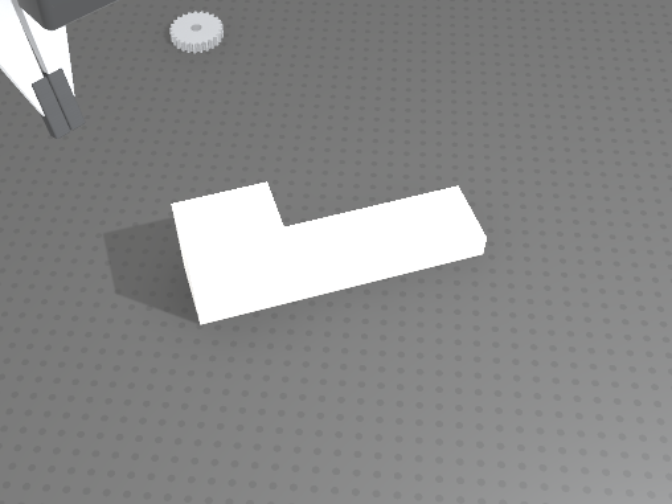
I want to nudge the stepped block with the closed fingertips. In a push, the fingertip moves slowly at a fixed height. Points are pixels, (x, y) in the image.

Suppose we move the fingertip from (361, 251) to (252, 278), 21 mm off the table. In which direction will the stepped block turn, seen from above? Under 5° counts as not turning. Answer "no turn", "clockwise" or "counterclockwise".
clockwise
